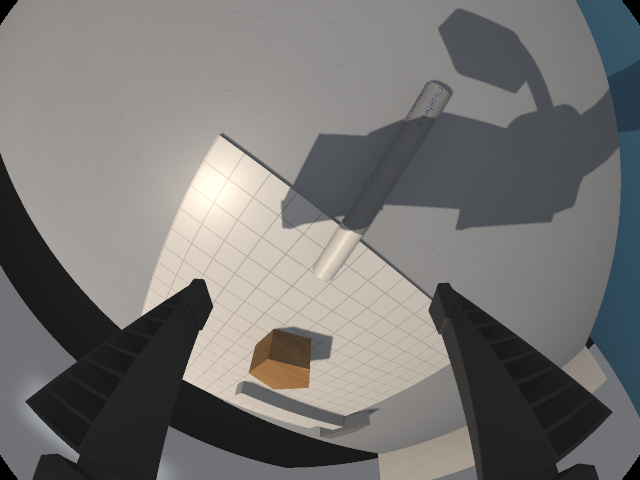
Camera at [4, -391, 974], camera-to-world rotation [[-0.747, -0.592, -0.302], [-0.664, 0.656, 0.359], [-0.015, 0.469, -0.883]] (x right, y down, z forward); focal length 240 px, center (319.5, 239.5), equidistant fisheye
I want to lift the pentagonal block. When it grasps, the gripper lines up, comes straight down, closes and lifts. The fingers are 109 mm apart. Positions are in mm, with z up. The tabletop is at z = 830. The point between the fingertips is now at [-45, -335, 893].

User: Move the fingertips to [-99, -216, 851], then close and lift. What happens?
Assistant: It's held firmly, and lifts cleanly.

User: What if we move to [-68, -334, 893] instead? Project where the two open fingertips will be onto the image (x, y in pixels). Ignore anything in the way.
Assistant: [246, 318] and [450, 316]

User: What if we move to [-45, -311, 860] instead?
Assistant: [213, 281] and [383, 286]
